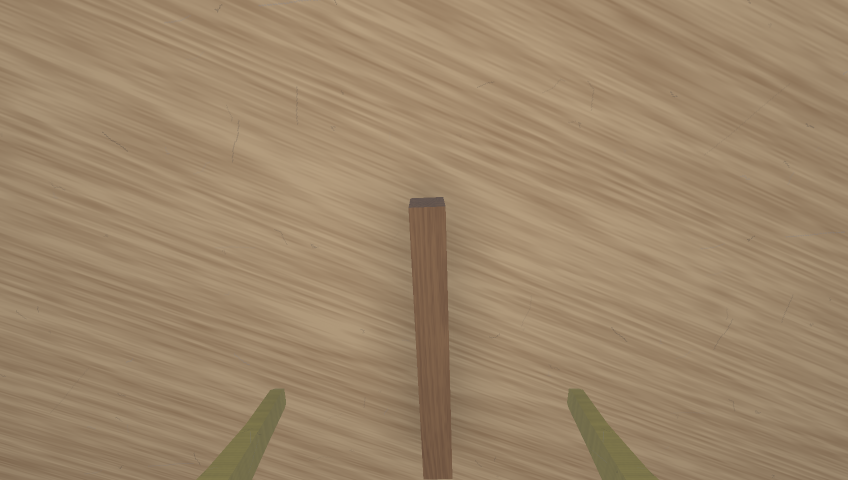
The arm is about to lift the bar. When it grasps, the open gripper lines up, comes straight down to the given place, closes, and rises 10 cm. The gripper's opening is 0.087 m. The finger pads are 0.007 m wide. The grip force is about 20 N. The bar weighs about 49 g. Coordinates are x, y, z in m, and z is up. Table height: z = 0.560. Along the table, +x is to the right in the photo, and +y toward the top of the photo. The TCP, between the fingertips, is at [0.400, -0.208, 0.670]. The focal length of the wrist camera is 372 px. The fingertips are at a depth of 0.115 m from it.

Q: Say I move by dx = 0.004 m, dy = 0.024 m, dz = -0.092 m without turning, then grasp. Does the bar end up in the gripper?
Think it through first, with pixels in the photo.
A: Open fingertips: [350, 235] and [516, 235]
Their height above the table: 0.019 m
Way in: clear.
The fingers overlap it by 0.007 m from their tips.
Width at the pads: 0.017 m
Once gripped, the pads press on it head-on.
Weight: about 49 g
Center of mass: [432, 346], 0.071 m horizontally from the middle of where it's gripped
The pads can hold that.
Answer: Yes
